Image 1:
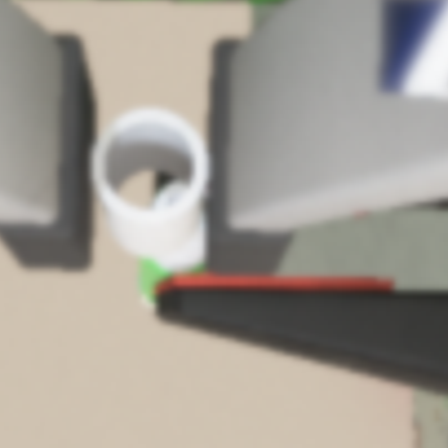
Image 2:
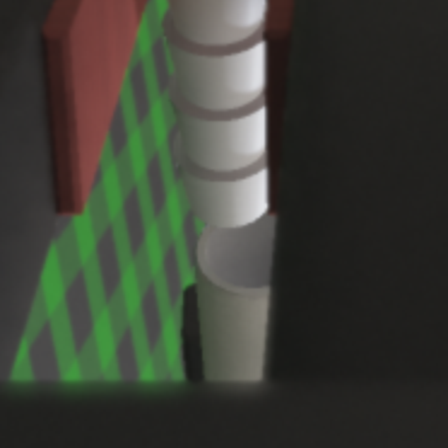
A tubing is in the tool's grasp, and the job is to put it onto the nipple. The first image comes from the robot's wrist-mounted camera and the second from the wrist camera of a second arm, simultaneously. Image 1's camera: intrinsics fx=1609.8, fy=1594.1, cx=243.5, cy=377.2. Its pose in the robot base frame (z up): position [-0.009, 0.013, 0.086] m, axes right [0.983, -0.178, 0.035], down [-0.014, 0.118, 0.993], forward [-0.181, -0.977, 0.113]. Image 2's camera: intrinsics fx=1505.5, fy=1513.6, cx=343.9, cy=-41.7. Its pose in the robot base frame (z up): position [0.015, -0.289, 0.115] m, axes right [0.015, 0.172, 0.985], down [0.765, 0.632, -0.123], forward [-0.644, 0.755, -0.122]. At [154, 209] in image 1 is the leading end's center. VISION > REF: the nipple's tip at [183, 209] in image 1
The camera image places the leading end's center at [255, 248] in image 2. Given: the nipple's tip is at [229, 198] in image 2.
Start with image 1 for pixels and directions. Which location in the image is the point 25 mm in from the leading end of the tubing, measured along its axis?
[149, 168]
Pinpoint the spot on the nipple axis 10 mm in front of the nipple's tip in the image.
[186, 194]
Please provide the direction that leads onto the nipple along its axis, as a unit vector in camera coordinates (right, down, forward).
[-0.07, 0.06, 1.00]
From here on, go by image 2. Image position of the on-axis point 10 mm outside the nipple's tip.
[234, 279]
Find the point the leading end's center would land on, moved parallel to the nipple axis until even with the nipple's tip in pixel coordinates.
[251, 167]
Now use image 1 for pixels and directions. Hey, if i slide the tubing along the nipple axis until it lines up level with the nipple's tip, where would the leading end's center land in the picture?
[153, 223]
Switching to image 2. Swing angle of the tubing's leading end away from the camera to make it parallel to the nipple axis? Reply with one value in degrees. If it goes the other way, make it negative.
1.5
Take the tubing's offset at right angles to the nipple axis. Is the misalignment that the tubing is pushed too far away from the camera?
Yes
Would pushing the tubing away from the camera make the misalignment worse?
Yes
